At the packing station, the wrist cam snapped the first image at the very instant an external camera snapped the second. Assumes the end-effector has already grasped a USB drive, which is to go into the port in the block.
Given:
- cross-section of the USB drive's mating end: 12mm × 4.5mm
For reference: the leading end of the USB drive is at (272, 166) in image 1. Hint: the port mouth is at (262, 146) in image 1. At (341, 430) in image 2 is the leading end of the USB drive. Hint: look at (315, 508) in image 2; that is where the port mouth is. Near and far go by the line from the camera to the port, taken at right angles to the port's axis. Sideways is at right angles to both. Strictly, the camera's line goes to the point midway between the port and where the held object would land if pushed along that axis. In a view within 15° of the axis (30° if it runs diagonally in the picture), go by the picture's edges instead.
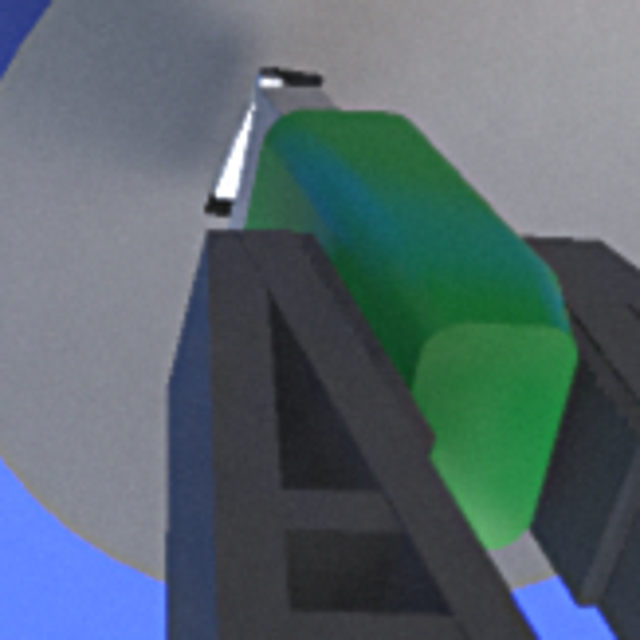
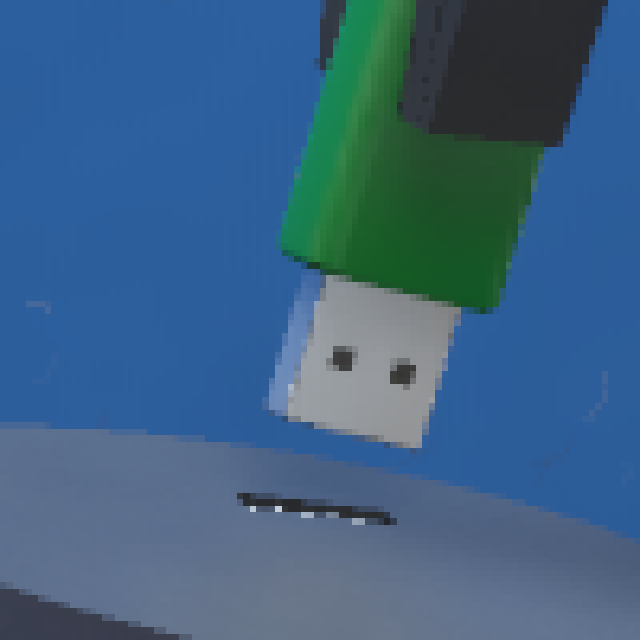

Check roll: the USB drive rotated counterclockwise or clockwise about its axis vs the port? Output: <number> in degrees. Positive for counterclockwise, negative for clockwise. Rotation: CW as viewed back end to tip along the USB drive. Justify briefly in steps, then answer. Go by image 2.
Across its tip, its midline runs from (273, 413) to (409, 446)
Matched to the port, that would run from (270, 411) to (412, 448)
So it's rolled about 8° counterclockwise
=> 8

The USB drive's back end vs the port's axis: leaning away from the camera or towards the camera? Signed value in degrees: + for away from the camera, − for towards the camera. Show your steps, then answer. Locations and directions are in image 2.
If it were straight, the USB drive would be seen about 79° from end-on
It's seen about 84° from end-on
Its back end leans 84 - 79 = 5° away from the camera, so its tip points towards the camera
=> 5

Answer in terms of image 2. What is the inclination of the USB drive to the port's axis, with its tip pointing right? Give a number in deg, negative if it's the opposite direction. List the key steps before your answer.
Tip at (341, 430)
20 mm back along its center line: (414, 184)
If it were straight, that would be at (388, 181)
The difference has a component of 26.9 px right
At about 12.89 px/mm, that's 26.9 / 12.89 = 2.1 mm
Its back end leans asin(2.1 / 20) = 6° that way, so its tip points left
=> -6

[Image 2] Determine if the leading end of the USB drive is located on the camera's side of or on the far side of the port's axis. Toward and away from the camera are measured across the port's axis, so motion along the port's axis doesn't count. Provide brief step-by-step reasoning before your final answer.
Image 2: tip at (341, 430), port at (315, 508)
Image 1: tip at (272, 166), port at (262, 146)
Let g be the gap along the axis, d the offset away from image 2's camera, and s the offset to the right in image 2
s ≈ 0.9 mm
In image 2 it looks 6.4 mm out along the axis: 0.98 g + 0.2 d = 6.4
In image 1 it looks 1.6 mm out along the axis: 0.53 g - 0.74 d - 0.41 s = 1.6
Solving: g = 6.2 mm, d = 1.8 mm
=> Far side
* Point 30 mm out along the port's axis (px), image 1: (389, 364)
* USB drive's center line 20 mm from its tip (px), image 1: (353, 274)
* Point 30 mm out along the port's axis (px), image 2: (385, 134)
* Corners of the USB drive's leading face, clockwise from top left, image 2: (262, 407), (398, 440), (420, 452), (283, 419)
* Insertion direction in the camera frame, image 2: [-0.16, 0.95, 0.27]
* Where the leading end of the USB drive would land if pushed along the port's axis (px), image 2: (327, 505)
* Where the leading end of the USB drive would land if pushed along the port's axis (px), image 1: (249, 126)
